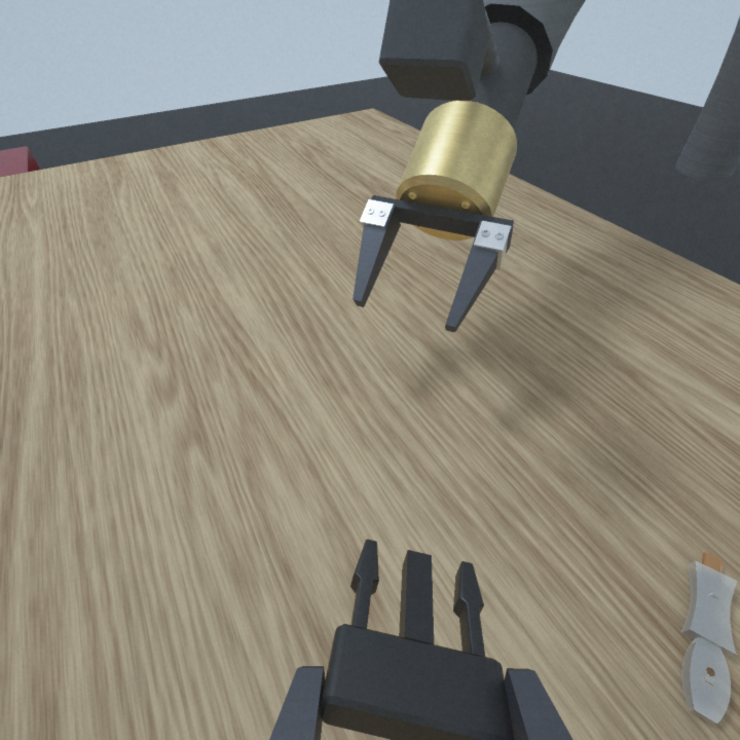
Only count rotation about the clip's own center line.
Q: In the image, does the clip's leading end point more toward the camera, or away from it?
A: away

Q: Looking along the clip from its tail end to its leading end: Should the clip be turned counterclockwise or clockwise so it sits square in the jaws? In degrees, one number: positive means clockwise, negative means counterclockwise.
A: -12
